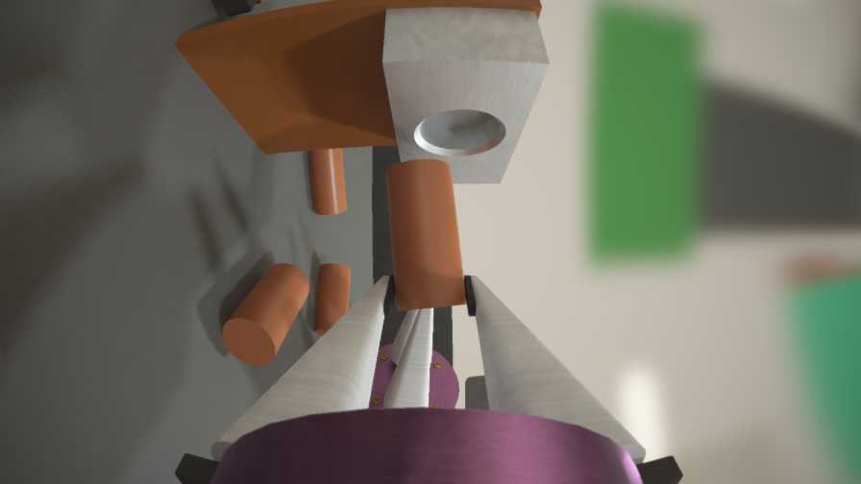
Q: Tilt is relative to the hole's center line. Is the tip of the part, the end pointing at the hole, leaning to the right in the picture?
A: No
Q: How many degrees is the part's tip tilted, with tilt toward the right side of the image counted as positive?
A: -4°
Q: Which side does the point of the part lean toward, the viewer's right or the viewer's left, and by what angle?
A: The viewer's left, 4°
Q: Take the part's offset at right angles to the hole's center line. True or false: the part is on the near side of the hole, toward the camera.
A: False
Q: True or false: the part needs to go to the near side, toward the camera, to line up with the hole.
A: True
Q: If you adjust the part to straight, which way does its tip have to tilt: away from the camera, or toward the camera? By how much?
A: Away from the camera, 4 degrees
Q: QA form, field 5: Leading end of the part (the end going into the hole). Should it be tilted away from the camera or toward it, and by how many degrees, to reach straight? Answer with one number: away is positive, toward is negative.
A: 4°
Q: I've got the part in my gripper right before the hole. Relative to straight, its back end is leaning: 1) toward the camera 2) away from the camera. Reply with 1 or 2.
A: 2
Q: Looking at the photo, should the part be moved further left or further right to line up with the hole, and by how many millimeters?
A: Further right, 15.5 mm
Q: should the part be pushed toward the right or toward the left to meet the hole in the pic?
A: toward the right
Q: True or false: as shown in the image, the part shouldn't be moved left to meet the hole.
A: True
